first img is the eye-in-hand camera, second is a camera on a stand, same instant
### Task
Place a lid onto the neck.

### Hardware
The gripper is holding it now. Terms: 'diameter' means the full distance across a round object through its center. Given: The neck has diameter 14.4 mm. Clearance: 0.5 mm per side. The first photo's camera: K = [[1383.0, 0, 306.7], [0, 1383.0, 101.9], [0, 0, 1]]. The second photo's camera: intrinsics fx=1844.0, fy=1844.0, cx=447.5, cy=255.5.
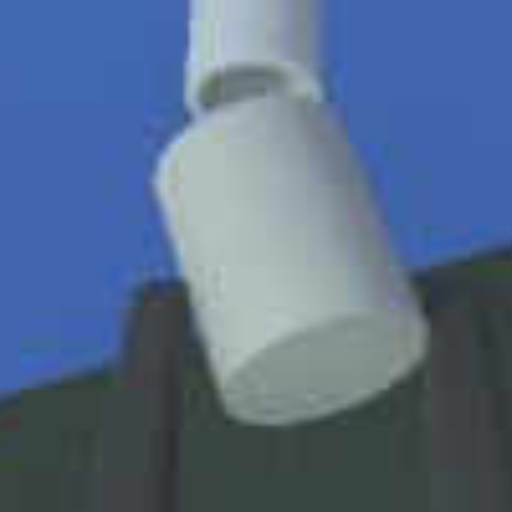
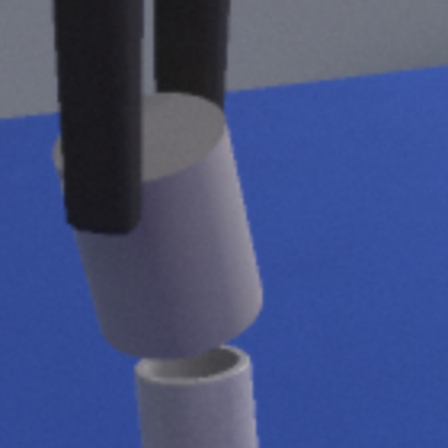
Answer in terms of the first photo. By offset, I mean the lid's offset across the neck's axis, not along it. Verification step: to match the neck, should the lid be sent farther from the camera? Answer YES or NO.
NO
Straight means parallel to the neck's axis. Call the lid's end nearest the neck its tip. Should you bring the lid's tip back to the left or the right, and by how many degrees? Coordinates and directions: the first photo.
The right, 18°
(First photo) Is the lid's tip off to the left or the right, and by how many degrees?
The left, 18°
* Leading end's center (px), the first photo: [249, 156]
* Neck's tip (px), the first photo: [253, 99]
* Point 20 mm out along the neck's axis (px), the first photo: [249, 265]
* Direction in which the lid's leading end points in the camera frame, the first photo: [-0.31, -0.77, 0.56]
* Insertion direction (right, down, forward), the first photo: [0.00, -0.80, 0.59]
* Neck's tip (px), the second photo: [192, 362]
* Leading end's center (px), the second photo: [182, 310]
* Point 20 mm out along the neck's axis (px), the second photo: [177, 208]
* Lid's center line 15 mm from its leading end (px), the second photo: [157, 210]
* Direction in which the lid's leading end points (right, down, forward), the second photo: [0.11, 0.82, 0.57]
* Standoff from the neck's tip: 6.7 mm
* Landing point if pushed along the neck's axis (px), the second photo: [187, 361]
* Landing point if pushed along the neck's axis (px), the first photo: [251, 103]
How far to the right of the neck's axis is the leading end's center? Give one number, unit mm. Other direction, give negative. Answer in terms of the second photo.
-0.6
